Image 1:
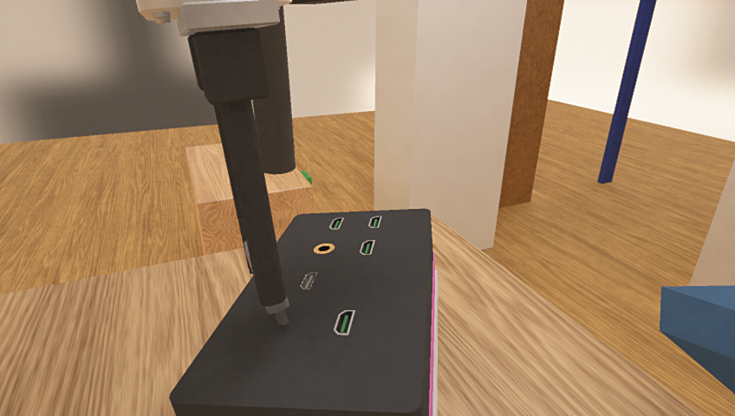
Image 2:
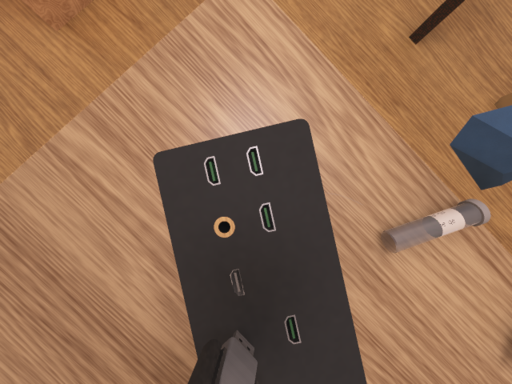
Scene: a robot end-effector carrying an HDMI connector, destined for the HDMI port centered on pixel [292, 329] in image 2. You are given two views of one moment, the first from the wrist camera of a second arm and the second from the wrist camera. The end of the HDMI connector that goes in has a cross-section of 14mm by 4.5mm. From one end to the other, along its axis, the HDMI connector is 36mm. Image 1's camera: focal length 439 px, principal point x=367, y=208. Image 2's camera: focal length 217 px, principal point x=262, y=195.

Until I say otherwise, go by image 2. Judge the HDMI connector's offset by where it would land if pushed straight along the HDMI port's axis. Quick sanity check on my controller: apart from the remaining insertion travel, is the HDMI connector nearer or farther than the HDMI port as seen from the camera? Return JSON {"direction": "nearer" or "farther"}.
{"direction": "farther"}
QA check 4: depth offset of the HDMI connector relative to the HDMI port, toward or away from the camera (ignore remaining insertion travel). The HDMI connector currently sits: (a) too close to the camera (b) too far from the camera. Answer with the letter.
b
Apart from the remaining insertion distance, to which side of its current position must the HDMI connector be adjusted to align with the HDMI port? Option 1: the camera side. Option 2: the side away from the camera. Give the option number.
1
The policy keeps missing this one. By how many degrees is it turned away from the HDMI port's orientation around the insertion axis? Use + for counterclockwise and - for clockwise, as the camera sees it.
32°
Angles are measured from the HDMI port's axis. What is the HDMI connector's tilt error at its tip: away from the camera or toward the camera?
The tip is off by 4° toward the camera.
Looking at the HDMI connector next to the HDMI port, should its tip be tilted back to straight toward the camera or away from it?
Its tip should be tilted back away from the camera.
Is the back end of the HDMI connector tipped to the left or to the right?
left
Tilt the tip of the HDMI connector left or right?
Left
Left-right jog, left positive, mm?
-27.7 mm
